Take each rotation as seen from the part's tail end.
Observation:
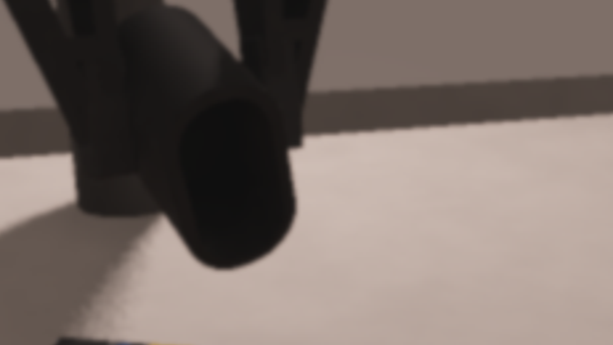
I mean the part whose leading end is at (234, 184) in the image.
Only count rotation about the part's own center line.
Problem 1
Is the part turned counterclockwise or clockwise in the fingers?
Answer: Clockwise
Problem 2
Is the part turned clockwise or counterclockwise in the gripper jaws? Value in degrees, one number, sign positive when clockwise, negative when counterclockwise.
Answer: 16.7
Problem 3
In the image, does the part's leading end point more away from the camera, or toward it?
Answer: Toward
